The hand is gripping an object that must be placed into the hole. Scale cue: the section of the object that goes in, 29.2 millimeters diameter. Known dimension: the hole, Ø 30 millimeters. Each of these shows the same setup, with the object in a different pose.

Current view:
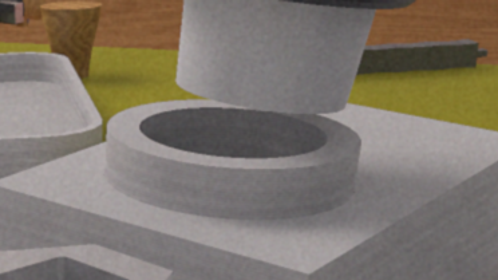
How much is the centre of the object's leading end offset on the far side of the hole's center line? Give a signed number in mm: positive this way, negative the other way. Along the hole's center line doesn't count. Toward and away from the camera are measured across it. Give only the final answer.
4.6
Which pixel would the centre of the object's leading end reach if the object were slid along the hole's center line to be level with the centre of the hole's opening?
(256, 125)
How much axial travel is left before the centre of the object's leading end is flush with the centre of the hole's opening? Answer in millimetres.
5.4 mm

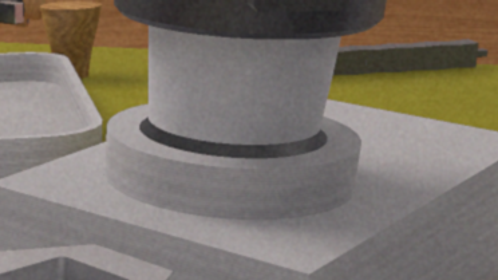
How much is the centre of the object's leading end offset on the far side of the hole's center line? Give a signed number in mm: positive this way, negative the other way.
0.0
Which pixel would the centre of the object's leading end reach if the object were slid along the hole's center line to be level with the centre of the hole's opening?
(232, 131)
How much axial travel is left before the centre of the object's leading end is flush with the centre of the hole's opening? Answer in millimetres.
1.8 mm

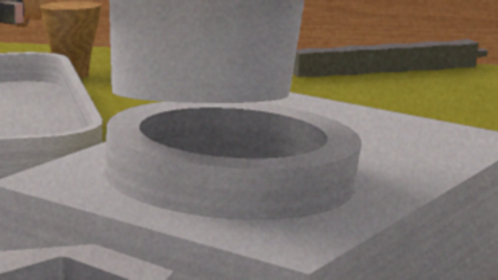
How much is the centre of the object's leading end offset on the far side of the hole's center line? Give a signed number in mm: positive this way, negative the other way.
-4.3
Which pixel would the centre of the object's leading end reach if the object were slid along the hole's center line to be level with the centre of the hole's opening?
(195, 135)
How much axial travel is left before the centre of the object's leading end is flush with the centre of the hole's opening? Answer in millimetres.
6.9 mm

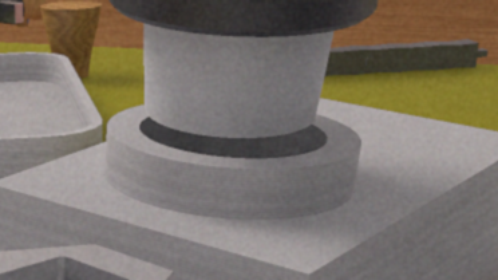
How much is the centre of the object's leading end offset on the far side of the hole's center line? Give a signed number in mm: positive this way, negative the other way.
2.4
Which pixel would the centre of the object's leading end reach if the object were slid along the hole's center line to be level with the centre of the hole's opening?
(227, 126)
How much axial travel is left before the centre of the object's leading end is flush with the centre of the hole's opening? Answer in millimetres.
2.7 mm

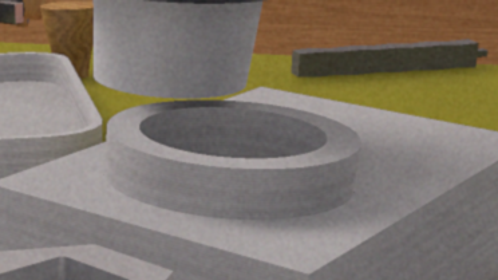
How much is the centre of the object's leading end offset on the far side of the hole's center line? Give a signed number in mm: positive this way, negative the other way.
24.9
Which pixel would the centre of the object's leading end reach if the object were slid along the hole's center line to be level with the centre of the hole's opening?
(168, 90)
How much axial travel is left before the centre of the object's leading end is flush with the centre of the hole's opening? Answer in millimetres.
2.1 mm

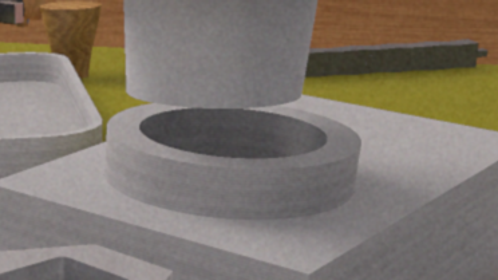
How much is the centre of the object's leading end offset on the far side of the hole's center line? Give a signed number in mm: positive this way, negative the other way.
-1.4
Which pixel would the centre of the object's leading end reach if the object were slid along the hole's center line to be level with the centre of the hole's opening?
(208, 131)
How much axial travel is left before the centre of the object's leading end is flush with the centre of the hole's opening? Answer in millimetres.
6.4 mm

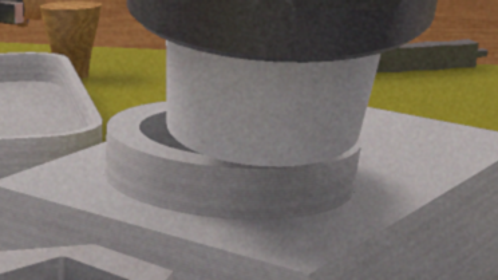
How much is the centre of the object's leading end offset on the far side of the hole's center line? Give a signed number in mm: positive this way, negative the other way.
-19.2
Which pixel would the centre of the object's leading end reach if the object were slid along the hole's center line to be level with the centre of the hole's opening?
(256, 167)
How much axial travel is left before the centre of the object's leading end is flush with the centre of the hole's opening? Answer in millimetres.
6.4 mm

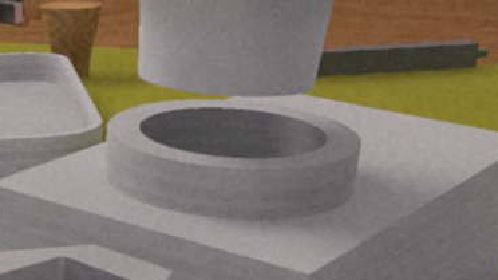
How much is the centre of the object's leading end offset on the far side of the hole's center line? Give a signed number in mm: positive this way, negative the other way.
-0.9
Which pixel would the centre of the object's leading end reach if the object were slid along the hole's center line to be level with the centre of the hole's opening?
(219, 131)
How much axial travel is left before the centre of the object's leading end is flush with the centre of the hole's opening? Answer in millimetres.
8.5 mm
